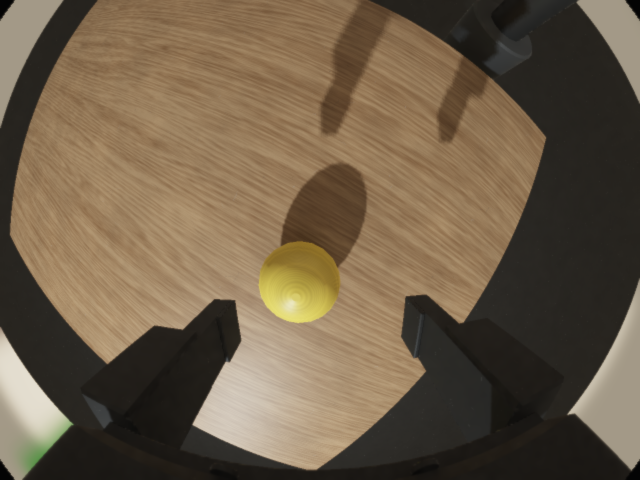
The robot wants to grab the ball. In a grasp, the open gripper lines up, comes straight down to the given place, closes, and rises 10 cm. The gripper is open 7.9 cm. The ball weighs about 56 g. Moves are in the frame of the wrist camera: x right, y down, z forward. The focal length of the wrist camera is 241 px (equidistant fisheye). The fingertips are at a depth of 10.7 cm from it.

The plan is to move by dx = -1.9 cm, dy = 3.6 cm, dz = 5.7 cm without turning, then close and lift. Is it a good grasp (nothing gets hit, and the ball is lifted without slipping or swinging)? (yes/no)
no
